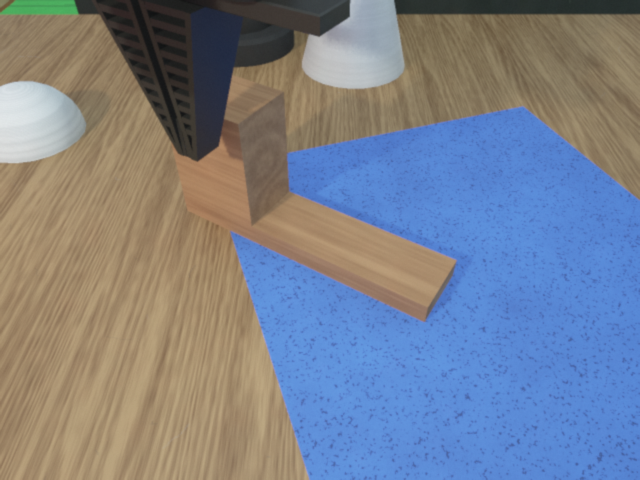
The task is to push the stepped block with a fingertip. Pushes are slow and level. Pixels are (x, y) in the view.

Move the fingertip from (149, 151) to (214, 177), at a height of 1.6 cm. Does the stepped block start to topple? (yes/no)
no
